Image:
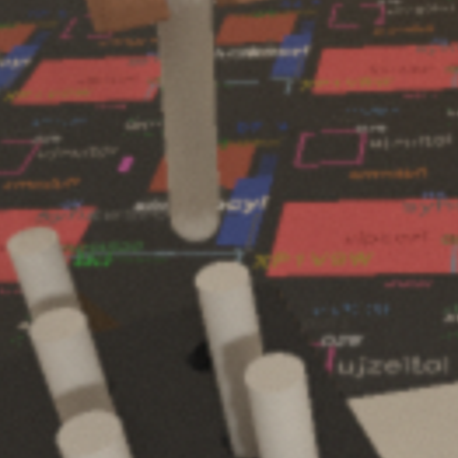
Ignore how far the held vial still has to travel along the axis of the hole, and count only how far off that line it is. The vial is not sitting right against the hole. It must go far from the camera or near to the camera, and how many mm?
Far from the camera, by 4.6 mm.
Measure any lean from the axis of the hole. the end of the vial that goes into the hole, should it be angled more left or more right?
right
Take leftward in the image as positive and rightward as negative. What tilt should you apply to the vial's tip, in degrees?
-8°
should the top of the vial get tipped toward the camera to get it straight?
yes
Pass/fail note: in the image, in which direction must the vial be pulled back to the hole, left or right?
Left
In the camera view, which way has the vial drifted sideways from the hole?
To the right
